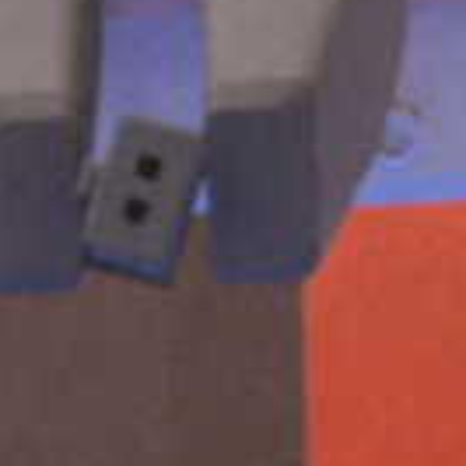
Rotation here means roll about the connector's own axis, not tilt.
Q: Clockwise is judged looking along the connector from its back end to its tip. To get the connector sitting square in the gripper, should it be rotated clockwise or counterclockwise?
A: Clockwise
